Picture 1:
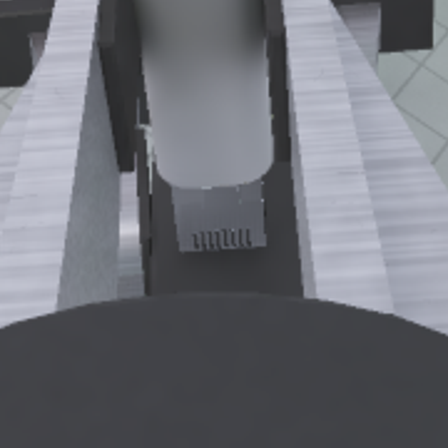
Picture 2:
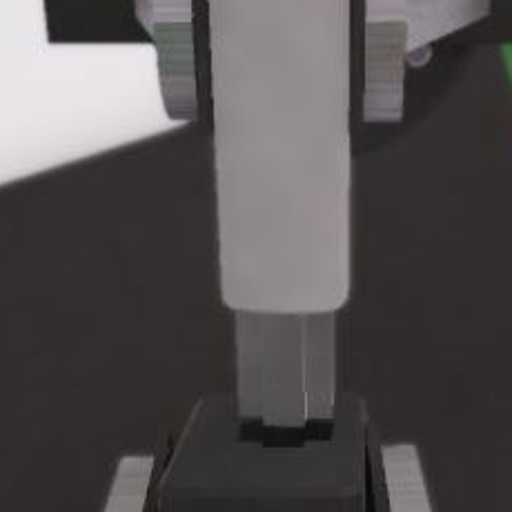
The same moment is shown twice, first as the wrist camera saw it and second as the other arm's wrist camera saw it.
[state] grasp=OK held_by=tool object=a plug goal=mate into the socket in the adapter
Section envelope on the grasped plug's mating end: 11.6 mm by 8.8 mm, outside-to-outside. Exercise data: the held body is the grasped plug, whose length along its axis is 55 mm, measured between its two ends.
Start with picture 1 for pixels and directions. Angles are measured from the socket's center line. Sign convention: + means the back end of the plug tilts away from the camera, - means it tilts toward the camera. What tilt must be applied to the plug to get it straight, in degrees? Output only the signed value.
-6.9

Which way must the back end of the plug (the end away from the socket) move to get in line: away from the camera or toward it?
Toward it

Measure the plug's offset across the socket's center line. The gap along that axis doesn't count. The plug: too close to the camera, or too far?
Too close
